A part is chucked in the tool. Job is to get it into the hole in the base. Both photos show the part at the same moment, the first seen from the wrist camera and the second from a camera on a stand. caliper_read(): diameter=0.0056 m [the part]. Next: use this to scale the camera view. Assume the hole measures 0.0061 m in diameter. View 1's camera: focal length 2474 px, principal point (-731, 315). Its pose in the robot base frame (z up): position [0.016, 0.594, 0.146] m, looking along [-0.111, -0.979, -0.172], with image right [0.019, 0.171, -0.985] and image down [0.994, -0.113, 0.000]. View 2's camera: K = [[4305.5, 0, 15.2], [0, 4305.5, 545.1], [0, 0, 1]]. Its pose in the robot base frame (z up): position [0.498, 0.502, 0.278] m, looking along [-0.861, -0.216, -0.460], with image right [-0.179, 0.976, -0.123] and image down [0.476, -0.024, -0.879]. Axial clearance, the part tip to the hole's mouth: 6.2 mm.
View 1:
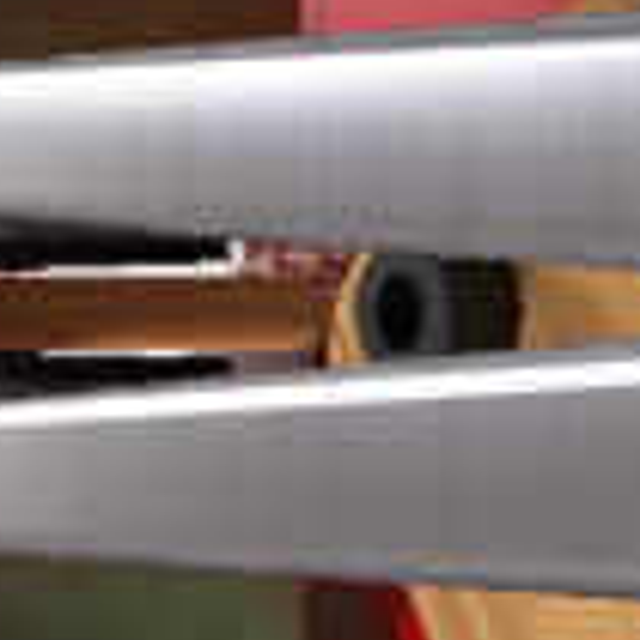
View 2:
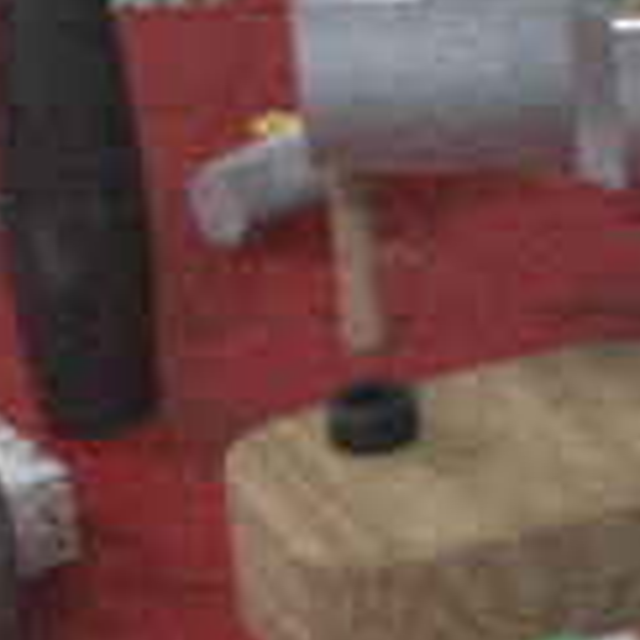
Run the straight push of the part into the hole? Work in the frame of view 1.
Yes. It's lined up and straight, so push it straight in.
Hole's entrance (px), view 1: (399, 311)
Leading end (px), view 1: (325, 312)
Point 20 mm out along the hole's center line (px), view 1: (153, 311)
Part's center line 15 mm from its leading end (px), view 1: (139, 311)
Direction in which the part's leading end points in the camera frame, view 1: [0.98, 0.00, 0.17]
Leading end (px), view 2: (368, 354)
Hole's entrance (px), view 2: (370, 397)
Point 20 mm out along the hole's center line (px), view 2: (357, 257)
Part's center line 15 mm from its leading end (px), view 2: (358, 248)
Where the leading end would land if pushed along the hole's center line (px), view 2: (372, 397)
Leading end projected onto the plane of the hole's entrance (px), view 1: (401, 312)
